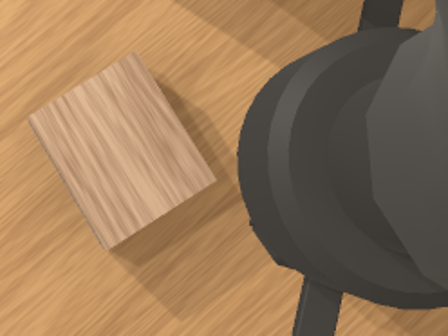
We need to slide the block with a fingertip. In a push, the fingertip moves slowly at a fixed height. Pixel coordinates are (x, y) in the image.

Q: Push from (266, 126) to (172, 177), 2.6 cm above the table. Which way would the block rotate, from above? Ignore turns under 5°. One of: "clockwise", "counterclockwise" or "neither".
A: clockwise

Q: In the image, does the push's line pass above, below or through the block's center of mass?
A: Below it

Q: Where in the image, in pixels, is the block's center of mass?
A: (118, 149)

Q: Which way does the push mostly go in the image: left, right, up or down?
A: left
